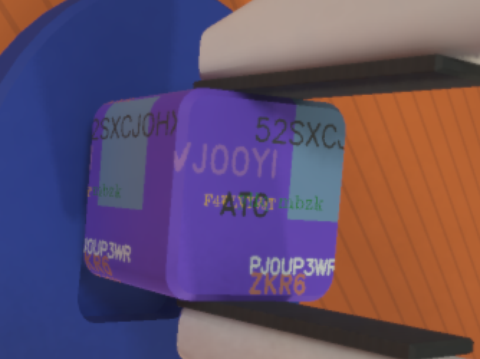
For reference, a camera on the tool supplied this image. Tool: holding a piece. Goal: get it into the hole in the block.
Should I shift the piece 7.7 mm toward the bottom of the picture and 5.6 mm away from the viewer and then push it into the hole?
No. Tilt the piece's rear end 16° away from the viewer, pivoting on its leading end. Then make that move, and slide it straight in.

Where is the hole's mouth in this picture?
(144, 236)

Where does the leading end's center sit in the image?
(160, 192)

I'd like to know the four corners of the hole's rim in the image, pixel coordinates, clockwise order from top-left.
(92, 142), (205, 158), (189, 318), (74, 324)

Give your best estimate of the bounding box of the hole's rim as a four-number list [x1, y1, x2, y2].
[74, 142, 205, 324]

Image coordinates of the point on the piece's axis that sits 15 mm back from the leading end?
(224, 196)

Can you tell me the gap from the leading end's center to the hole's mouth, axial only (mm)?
6.6

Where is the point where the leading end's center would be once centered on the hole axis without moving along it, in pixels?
(176, 240)

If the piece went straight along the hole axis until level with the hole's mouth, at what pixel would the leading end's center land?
(128, 190)
